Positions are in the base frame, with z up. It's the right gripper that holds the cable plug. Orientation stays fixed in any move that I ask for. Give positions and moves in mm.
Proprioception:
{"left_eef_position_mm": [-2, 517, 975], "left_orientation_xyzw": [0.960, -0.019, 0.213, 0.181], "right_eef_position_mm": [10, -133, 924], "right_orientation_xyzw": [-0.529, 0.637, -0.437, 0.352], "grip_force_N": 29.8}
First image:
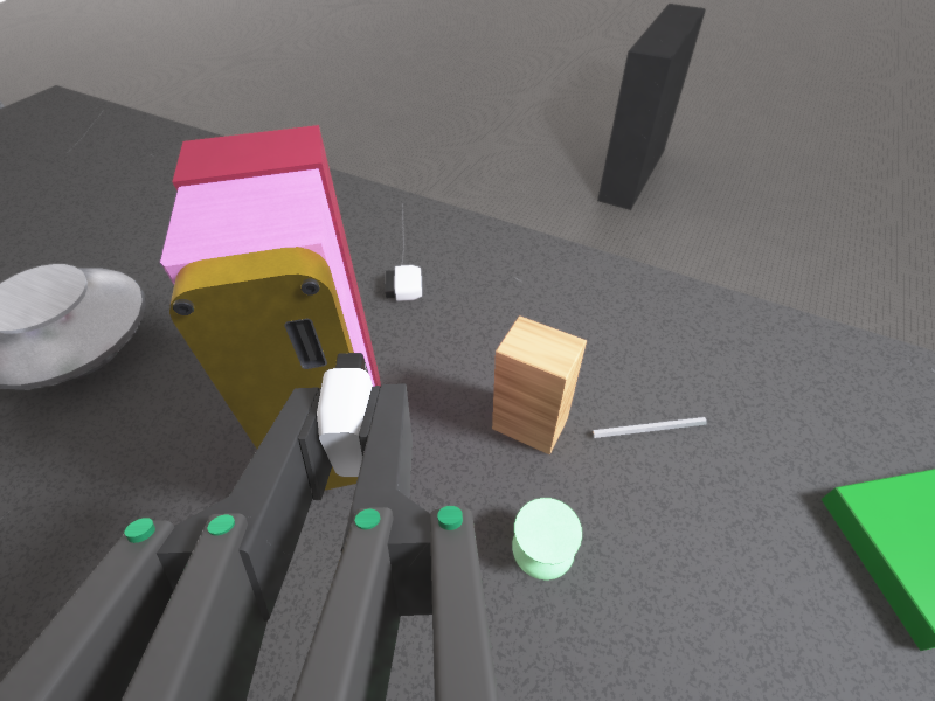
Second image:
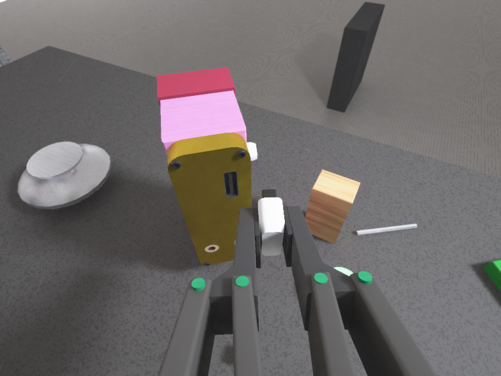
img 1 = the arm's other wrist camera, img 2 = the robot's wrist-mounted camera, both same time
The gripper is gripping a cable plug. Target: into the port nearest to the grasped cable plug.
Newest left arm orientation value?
[0.960, -0.019, 0.213, 0.181]
